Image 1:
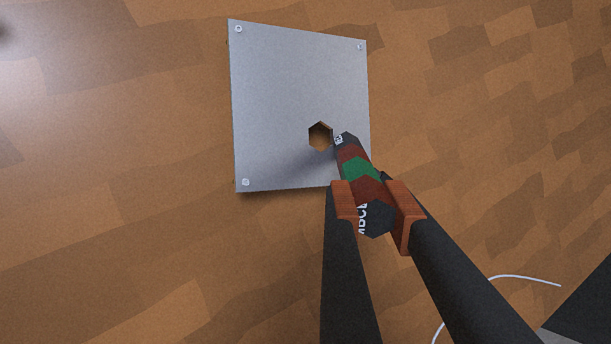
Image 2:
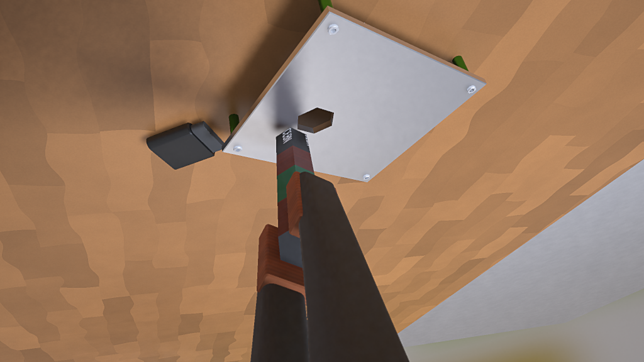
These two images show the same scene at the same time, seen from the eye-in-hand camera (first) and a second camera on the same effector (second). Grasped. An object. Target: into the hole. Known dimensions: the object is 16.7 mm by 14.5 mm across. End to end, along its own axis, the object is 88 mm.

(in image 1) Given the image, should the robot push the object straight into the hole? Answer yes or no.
No. Tilt the object's tail end 17° toward the top of the picture and 30° to the far side, pivoting on its tip. Turn it 2° clockwise, as seen from its tail end. Move the object 7.4 mm toward the top of the picture and 13.1 mm to the near side. Then slide it straight in.
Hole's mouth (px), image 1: (321, 136)
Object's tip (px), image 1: (345, 144)
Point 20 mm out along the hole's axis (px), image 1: (338, 132)
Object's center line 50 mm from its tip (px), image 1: (358, 176)
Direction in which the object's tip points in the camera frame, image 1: [0.00, -0.38, 0.92]
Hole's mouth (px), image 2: (315, 121)
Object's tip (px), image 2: (291, 144)
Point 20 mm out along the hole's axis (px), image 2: (323, 155)
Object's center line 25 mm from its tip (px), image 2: (294, 164)
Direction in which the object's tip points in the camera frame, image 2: [-0.10, -0.42, 0.90]
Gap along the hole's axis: 4.8 mm
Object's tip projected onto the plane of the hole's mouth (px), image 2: (290, 136)
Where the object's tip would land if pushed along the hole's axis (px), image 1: (341, 145)
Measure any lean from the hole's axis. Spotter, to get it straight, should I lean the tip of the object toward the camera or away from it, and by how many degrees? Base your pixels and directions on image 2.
Toward the camera, 34°
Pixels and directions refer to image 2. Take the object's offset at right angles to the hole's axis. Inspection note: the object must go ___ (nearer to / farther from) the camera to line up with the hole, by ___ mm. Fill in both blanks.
Nearer to, 7.4 mm
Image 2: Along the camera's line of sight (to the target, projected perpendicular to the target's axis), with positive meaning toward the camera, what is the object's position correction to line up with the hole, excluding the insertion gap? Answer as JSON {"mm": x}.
{"mm": 7.4}
